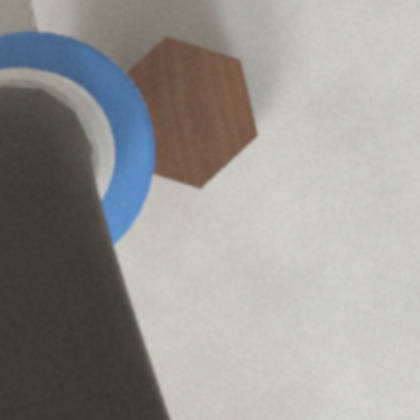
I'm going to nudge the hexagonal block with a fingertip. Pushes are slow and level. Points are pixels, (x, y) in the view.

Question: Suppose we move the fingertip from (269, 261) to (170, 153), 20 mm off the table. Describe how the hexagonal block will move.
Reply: It slides, and turns clockwise by about 30° (seen from above).
